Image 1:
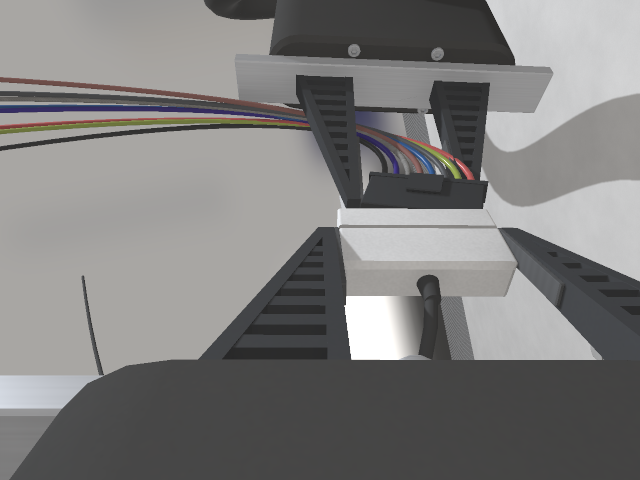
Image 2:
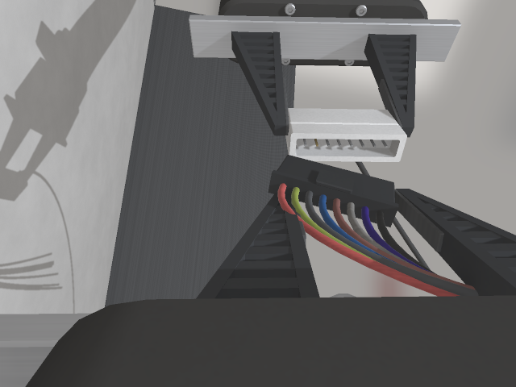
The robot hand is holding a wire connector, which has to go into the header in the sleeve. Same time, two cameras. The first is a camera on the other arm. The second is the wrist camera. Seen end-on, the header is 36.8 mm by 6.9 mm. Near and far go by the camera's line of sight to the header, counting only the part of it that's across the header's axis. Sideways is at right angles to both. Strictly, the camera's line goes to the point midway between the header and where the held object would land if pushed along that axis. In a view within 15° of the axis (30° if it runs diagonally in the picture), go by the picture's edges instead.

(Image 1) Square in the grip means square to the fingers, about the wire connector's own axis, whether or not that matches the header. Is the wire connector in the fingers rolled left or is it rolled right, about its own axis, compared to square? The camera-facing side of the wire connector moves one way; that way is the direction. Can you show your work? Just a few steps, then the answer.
Across its leading end, its midline runs from (360, 210) to (481, 223)
Square in the fingers, that would run from (360, 203) to (479, 231)
So it's rolled about 9° left
Answer: Left

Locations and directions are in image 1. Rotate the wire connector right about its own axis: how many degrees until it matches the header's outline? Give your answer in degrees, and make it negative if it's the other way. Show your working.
Across its leading end, its midline runs from (360, 210) to (481, 223)
Matched to the header, that would run from (360, 205) to (479, 228)
So it's rolled about 6° left
Answer: +6

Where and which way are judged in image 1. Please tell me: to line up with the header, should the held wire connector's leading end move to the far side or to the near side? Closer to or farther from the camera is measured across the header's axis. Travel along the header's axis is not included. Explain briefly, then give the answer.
Image 1: leading end at (418, 216), header at (410, 225)
Image 2: leading end at (336, 176), header at (346, 148)
Let g be the gap along the axis, d the offset away from image 1's camera, and s the offset to the right in image 1
s ≈ 3.0 mm
In image 1 it looks 1.9 mm out along the axis: 0.59 g - 0.81 d + 0.02 s = 1.9
In image 2 it looks 7.5 mm out along the axis: 0.52 g + 0.53 d - 0.67 s = 7.5
Solving: g = 11.8 mm, d = 6.3 mm
Answer: Near side

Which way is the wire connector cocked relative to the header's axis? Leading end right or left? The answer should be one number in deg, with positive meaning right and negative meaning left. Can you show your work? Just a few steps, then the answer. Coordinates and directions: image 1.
Leading end at (418, 216)
10 mm back along its center line: (423, 197)
If it were straight, that would be at (412, 199)
The difference has a component of 10.7 px right
At about 3.17 px/mm, that's 10.7 / 3.17 = 3.4 mm
Its back end leans asin(3.4 / 10) = 20° that way, so its leading end points left
Answer: -20

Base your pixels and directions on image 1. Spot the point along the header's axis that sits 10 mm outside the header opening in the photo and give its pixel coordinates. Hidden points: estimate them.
(404, 206)

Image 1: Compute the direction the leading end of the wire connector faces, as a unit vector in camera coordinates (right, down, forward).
[-0.31, 0.66, -0.68]

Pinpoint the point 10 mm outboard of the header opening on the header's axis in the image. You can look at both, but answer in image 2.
(353, 162)

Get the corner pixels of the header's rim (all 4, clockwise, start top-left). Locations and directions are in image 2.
(296, 138), (400, 140), (395, 157), (295, 155)

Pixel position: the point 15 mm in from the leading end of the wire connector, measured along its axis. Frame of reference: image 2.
(330, 196)

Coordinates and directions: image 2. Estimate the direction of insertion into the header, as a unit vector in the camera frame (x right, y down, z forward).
[0.00, -0.59, 0.81]

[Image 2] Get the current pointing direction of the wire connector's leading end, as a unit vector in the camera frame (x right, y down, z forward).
[0.31, -0.45, 0.84]

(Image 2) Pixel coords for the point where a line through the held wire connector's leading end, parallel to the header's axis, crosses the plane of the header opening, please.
(331, 159)

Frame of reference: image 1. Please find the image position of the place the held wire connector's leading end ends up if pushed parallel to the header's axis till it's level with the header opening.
(425, 239)
